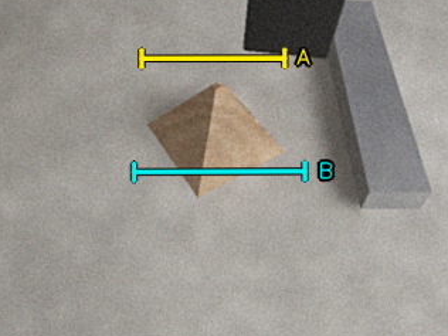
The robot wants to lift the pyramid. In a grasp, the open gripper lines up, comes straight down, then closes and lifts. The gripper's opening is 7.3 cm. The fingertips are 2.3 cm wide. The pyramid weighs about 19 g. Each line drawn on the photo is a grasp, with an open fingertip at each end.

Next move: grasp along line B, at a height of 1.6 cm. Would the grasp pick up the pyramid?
No
